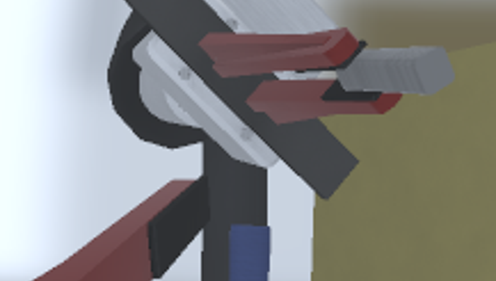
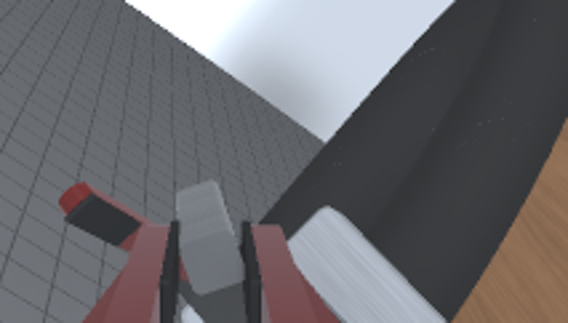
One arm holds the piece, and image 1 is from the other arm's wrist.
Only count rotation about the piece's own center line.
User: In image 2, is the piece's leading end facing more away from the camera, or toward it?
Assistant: Away
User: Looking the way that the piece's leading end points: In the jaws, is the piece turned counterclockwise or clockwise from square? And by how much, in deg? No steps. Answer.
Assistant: Counterclockwise, 18.5 degrees
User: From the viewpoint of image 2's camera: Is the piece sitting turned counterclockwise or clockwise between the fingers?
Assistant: Counterclockwise
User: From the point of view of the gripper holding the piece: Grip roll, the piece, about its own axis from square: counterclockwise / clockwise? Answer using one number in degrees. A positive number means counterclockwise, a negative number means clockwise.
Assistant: 18.5
